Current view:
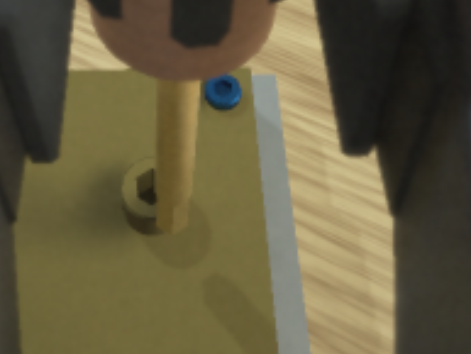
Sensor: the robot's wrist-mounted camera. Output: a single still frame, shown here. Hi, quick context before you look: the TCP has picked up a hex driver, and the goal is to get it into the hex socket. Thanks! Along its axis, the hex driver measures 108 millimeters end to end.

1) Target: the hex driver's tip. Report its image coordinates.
[171, 218]
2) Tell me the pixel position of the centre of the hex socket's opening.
[151, 186]
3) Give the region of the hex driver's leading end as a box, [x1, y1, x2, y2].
[156, 201, 187, 235]
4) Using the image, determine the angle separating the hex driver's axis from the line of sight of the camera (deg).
22°
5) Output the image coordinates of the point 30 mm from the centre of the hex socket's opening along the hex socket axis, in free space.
[141, 83]
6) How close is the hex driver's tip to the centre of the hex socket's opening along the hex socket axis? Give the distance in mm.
2 mm
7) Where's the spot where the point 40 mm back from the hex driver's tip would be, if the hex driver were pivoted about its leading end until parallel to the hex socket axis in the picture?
[162, 70]
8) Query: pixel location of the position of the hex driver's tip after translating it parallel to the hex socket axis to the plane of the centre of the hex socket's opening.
[172, 223]
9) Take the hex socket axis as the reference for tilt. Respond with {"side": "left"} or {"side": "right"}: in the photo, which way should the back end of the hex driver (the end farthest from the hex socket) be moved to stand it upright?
{"side": "left"}
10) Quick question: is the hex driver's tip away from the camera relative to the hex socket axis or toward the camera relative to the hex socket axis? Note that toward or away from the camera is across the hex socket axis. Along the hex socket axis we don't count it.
toward
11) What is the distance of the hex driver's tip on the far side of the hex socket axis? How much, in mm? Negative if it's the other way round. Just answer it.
-6
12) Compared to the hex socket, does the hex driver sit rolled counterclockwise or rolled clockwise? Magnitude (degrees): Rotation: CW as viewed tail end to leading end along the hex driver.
0°
